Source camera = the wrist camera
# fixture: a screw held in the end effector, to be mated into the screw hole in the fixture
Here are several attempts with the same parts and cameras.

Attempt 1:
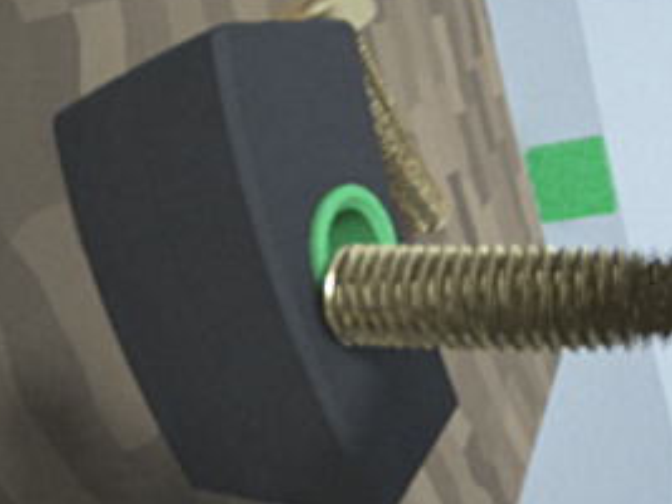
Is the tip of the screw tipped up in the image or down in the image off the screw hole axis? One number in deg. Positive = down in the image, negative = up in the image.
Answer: -7
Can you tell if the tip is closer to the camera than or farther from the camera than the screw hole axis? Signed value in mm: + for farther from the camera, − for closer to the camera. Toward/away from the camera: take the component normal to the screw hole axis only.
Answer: -9.1
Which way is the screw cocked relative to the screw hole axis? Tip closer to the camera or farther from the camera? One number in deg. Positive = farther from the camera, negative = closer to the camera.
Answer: -6

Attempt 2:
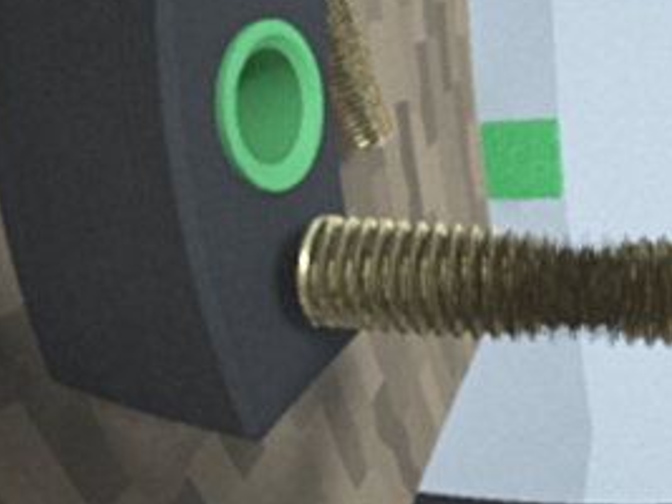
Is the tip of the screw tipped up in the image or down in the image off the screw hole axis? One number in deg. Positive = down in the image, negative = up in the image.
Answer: -4
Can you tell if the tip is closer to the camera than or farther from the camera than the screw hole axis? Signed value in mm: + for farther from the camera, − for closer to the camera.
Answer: 4.3
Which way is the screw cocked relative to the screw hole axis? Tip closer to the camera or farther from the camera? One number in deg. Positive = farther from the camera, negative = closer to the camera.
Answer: -8

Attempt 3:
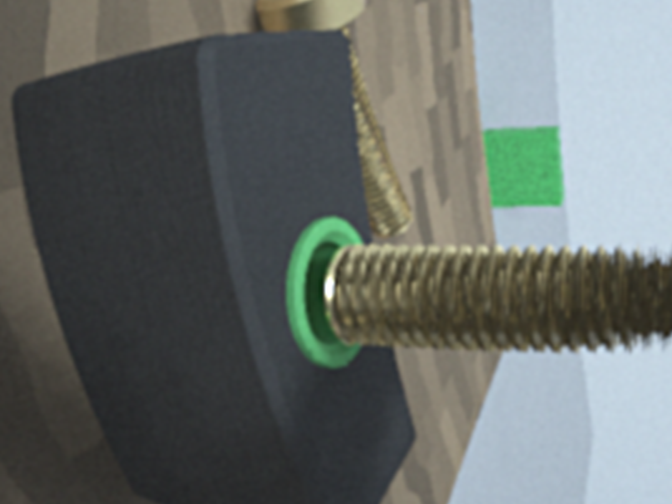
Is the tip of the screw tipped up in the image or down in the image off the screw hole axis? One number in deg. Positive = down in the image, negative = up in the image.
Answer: 0
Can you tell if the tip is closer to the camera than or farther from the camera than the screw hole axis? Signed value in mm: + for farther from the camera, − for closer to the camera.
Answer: 0.0
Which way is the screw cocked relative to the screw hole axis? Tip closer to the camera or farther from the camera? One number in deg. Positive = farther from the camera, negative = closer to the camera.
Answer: 0

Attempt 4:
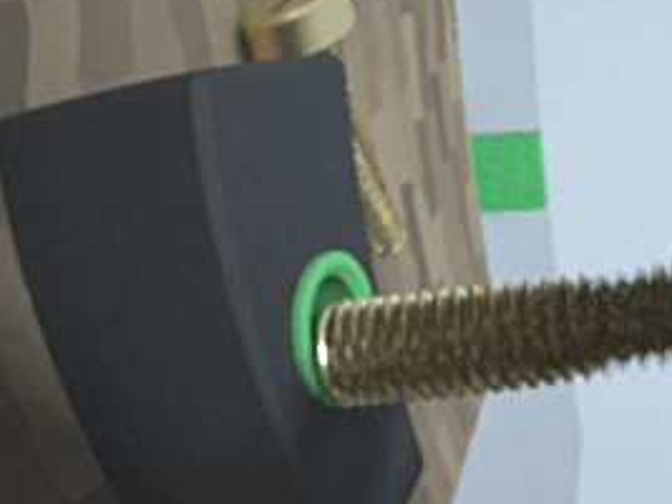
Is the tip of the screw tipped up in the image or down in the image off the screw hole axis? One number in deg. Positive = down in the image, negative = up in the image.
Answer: 7
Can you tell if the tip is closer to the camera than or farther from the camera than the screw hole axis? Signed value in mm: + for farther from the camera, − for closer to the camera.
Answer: -3.7
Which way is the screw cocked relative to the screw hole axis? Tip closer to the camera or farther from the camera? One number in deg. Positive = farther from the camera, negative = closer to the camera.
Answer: -2

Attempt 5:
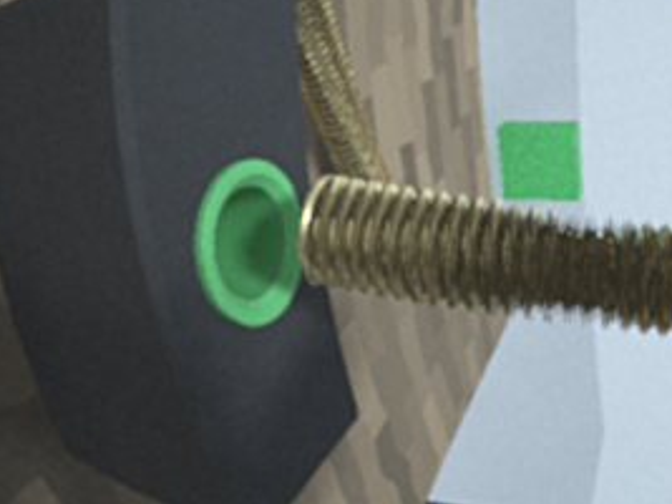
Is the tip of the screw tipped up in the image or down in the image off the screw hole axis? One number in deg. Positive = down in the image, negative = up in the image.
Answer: -6
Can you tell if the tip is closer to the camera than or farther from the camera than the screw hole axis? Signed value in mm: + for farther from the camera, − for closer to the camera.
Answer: 3.9
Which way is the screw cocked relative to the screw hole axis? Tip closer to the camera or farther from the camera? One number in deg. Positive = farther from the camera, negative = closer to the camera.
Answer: -11

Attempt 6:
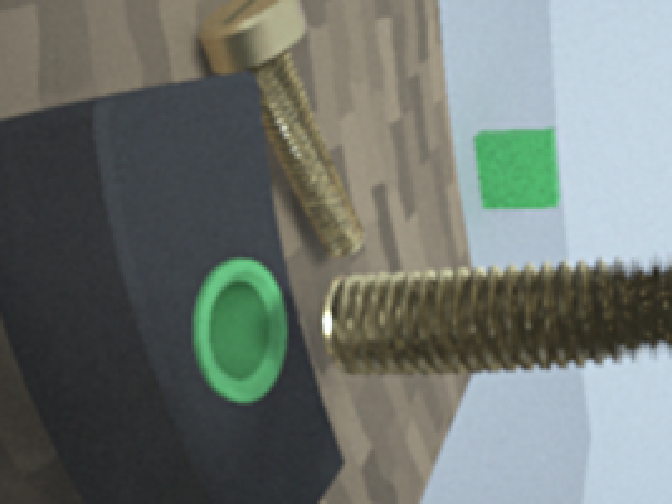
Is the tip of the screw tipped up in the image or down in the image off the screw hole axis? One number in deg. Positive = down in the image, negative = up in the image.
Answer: 4
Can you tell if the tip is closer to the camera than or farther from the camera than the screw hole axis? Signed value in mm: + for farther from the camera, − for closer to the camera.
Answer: 2.0
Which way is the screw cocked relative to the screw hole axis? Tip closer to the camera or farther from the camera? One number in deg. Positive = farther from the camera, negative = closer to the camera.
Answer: -1

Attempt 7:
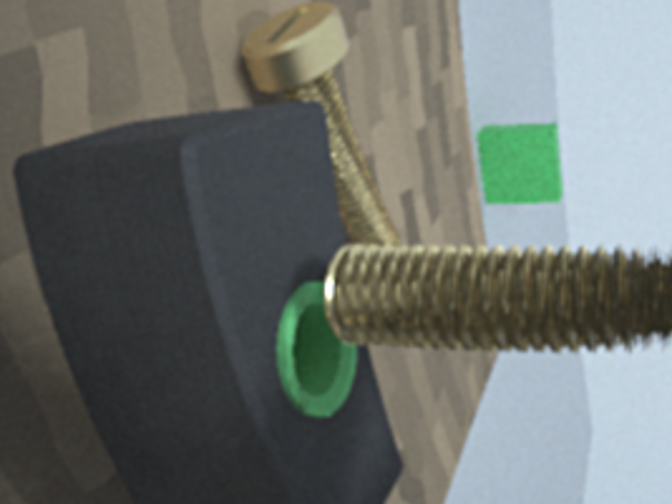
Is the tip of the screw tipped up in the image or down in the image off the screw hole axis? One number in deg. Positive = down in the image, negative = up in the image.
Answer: 0
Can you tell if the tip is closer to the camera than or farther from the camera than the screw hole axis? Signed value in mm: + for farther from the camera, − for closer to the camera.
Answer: -9.7
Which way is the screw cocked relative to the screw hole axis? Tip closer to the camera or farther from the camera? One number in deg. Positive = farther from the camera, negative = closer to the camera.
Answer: 0

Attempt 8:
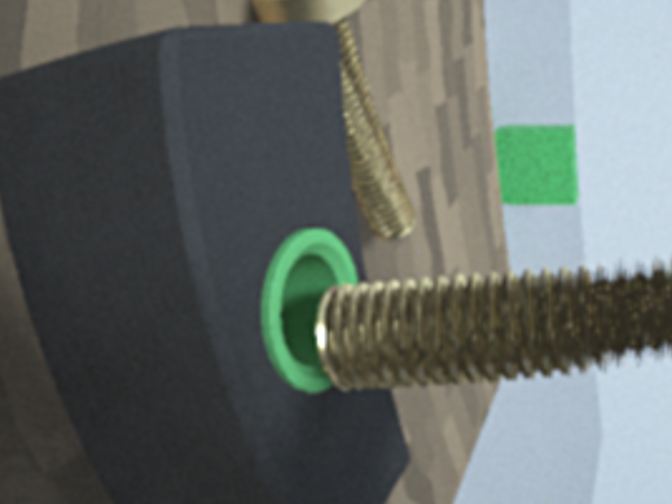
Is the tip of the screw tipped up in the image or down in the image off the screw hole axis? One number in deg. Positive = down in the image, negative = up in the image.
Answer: 7
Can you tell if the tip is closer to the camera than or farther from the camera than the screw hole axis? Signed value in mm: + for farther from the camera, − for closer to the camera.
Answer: 4.6
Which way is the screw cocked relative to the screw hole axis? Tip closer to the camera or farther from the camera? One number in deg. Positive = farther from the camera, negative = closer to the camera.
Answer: -5
